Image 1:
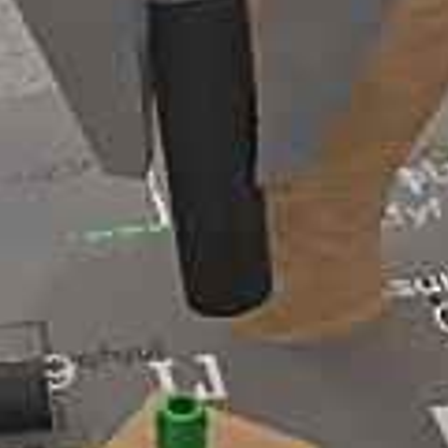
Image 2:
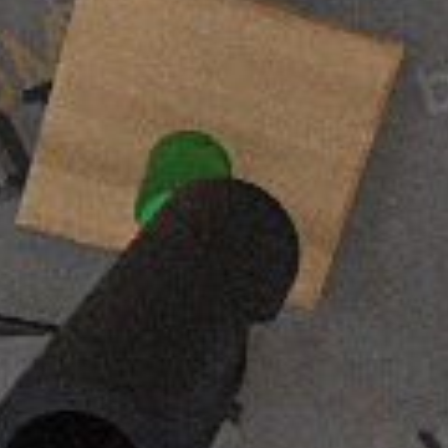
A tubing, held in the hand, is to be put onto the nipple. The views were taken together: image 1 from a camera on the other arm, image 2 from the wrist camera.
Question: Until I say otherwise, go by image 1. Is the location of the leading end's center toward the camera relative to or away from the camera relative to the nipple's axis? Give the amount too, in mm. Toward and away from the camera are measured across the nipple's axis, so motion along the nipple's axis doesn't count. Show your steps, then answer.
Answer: Image 1: leading end at (228, 293), nipple at (181, 405)
Image 2: leading end at (225, 248), nipple at (176, 226)
Let g be the gap along the axis, d the offset away from image 1's camera, and s the offset to the right in image 1
s ≈ 7.1 mm
In image 1 it looks 17.6 mm out along the axis: 0.74 g + 0.67 d - 0.02 s = 17.6
In image 2 it looks 1.0 mm out along the axis: 0.36 g - 0.85 d - 0.38 s = 1.0
Solving: g = 20.2 mm, d = 4.2 mm
Final answer: Away, 4.2 mm
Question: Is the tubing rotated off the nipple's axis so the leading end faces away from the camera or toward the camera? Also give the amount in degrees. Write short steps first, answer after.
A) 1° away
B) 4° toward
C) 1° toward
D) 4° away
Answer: If it were straight, the tubing would be seen about 54° from end-on
It's seen about 58° from end-on
Its tail end leans 58 - 54 = 4° away from the camera, so its leading end points toward the camera
Final answer: B
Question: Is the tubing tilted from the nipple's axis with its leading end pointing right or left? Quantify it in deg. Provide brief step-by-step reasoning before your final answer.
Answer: Leading end at (228, 293)
30 mm back along its center line: (206, 108)
If it were straight, that would be at (238, 112)
The difference has a component of 31.5 px left
At about 7.29 px/mm, that's 31.5 / 7.29 = 4.3 mm
Its tail end leans asin(4.3 / 30) = 8° that way, so its leading end points right
Final answer: Right, 8°
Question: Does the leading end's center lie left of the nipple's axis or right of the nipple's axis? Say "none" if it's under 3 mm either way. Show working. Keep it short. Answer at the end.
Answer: Leading end at (228, 293), nipple at (181, 405)
Gap along the axis ≈ 20.1 mm
Pushed straight on, it lands at (223, 389)
Its miss has a component of 41.7 px right
Scale that way ≈ 5.87 px/mm
Offset = 41.7 / 5.87 = 7.1 mm
Final answer: Right
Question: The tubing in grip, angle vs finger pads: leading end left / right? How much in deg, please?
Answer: Right, 9°
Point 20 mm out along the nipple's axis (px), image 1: (182, 310)
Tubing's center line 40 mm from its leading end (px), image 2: (104, 435)
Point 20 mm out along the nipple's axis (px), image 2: (158, 303)
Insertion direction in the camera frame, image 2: [-0.08, -0.40, 0.91]
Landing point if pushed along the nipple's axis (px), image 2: (236, 176)
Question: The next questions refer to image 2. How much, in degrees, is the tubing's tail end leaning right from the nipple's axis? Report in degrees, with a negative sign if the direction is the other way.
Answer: -9
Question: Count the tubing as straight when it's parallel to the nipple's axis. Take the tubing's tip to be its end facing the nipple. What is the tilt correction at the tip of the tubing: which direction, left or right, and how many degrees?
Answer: Left, 9°
